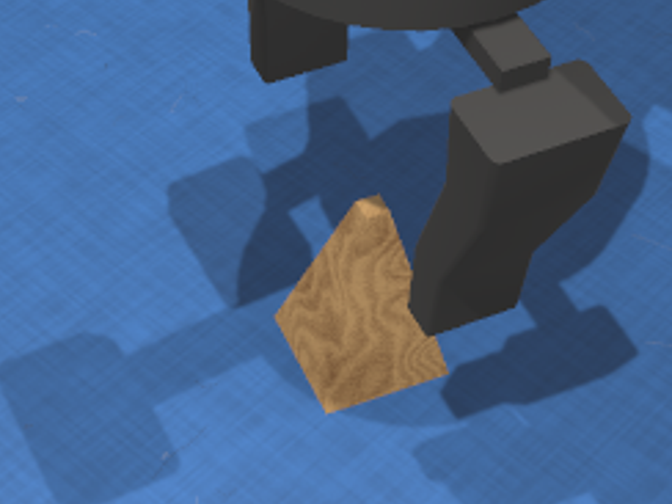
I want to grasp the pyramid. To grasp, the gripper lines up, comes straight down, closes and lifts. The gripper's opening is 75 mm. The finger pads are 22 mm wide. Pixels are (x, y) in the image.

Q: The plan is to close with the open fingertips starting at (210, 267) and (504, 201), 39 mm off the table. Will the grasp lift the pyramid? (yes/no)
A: yes
